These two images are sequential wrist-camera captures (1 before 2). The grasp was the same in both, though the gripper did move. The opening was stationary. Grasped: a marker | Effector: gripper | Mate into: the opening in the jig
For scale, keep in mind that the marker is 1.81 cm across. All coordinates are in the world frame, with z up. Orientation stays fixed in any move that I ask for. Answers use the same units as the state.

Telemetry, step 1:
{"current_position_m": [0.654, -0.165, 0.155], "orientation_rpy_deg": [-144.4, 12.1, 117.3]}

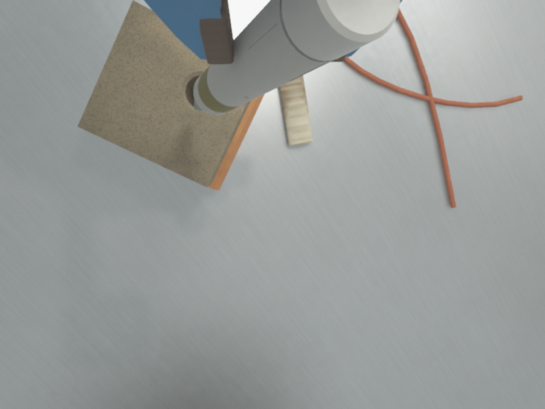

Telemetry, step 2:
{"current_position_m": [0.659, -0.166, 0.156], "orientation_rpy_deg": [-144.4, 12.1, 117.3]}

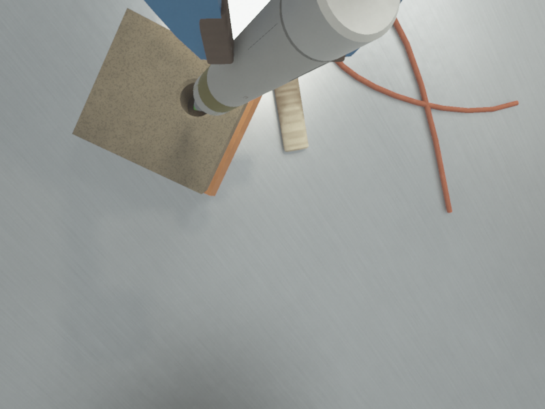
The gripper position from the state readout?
[0.659, -0.166, 0.156]
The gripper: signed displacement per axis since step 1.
[0.005, -0.001, 0.001]
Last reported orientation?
[-144.4, 12.1, 117.3]
